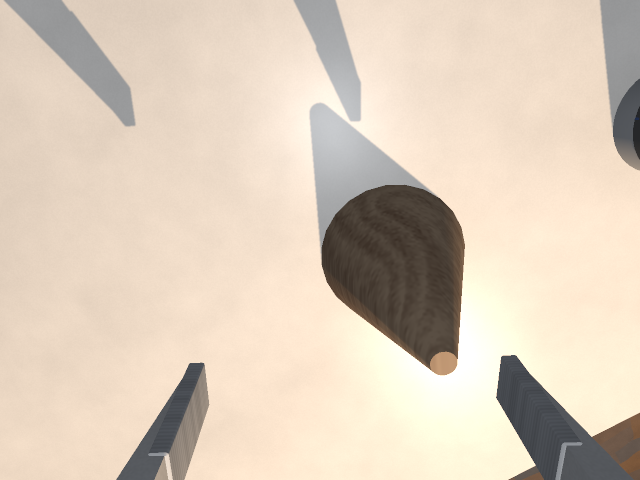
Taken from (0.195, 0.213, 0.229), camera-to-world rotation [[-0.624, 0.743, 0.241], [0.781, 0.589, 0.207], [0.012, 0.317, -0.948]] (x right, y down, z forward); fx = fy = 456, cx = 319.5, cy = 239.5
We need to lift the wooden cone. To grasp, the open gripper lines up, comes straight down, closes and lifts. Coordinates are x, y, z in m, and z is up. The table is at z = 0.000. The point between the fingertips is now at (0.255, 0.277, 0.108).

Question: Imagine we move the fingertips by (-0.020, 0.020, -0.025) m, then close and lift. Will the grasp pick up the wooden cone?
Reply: Yes

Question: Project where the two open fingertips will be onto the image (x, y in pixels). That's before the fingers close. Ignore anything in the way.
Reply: (301, 332) and (550, 326)
